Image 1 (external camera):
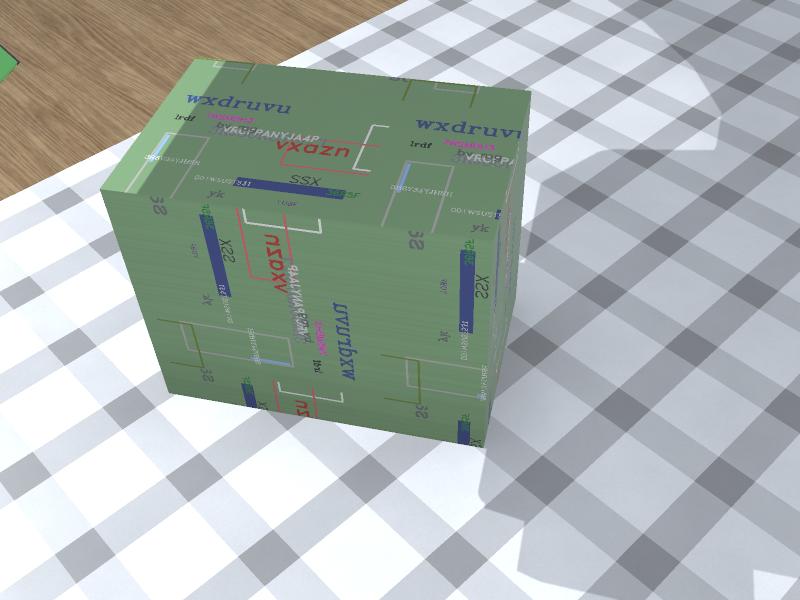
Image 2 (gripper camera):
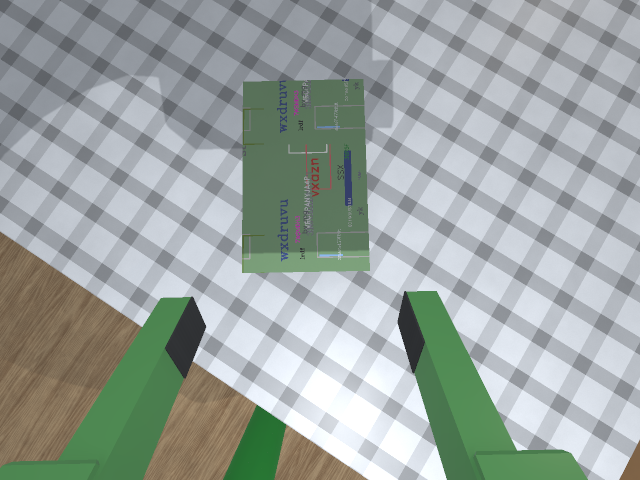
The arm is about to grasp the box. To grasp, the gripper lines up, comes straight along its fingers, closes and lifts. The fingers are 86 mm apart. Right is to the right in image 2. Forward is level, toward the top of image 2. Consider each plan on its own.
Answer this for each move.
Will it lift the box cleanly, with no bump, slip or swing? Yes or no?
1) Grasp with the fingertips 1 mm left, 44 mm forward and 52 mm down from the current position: Yes
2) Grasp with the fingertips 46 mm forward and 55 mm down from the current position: Yes
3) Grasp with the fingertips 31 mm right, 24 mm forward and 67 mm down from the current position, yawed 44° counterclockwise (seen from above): No
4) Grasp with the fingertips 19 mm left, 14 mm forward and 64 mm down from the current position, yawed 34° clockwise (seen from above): No
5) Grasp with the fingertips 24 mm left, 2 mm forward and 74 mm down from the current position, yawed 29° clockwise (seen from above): No
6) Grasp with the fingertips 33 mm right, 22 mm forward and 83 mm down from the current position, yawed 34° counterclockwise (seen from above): No
